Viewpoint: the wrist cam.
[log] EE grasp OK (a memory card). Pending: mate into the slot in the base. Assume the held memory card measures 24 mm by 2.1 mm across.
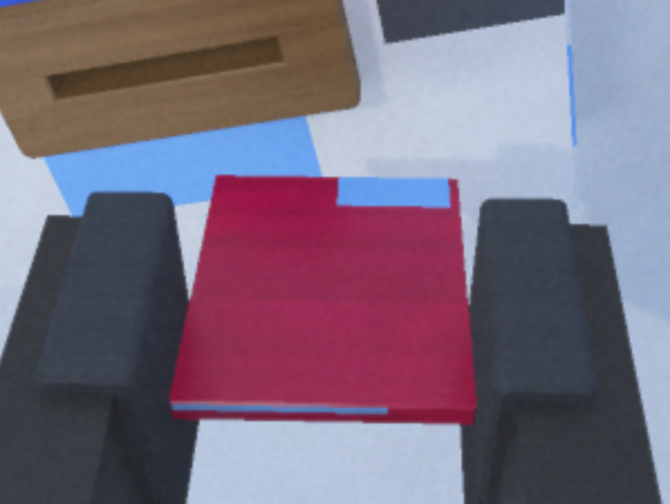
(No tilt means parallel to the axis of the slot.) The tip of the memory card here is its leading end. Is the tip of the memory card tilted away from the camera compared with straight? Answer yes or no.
yes
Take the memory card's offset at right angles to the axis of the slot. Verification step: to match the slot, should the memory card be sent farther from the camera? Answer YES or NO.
NO
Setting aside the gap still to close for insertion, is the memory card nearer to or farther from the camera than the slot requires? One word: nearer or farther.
farther
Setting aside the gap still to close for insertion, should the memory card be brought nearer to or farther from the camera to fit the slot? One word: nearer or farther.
nearer
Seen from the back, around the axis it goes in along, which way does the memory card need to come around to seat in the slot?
Counterclockwise
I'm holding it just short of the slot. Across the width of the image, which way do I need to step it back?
To the left.
